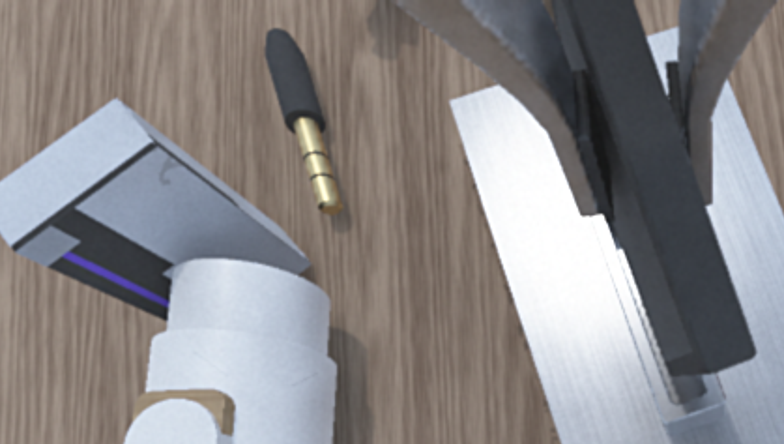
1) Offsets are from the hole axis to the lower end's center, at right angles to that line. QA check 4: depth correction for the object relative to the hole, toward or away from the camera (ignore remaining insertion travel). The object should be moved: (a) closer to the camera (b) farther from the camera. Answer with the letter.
a
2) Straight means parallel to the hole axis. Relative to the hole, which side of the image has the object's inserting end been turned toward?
Left
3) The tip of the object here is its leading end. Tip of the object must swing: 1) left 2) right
2
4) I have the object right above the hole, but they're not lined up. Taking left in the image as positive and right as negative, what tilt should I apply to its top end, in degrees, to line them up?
4°
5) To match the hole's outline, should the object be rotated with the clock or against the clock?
with
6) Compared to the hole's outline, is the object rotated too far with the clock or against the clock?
against
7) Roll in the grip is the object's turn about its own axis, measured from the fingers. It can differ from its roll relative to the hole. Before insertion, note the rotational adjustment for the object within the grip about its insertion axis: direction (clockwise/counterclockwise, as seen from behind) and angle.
Clockwise, 15°
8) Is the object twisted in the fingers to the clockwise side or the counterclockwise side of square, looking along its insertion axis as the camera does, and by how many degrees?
the counterclockwise side, 15 degrees
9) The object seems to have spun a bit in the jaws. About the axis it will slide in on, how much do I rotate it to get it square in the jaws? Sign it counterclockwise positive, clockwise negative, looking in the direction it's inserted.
-15°
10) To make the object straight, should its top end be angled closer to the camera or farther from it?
It should be angled farther from the camera.
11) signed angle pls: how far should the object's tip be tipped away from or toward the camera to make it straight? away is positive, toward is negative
-19°
